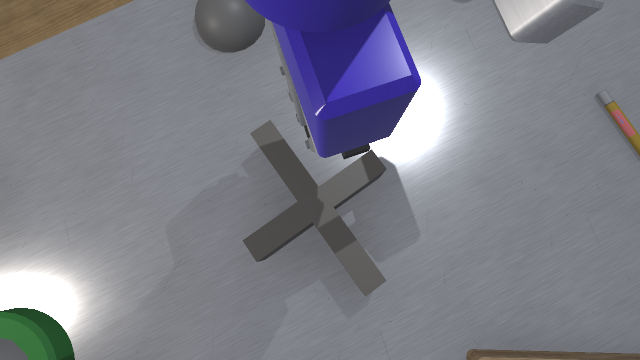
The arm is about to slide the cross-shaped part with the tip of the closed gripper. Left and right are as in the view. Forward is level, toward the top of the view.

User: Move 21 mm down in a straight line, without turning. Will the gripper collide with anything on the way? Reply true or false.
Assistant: false
